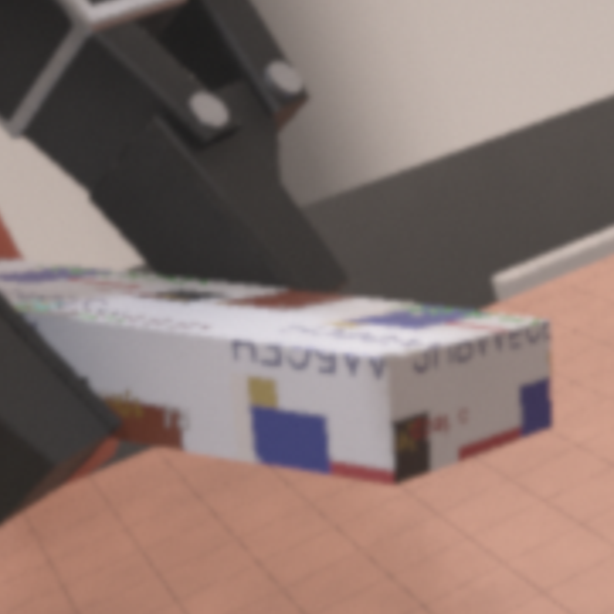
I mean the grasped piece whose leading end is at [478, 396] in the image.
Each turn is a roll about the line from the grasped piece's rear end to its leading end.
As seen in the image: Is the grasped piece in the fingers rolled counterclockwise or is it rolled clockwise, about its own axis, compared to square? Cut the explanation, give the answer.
Clockwise
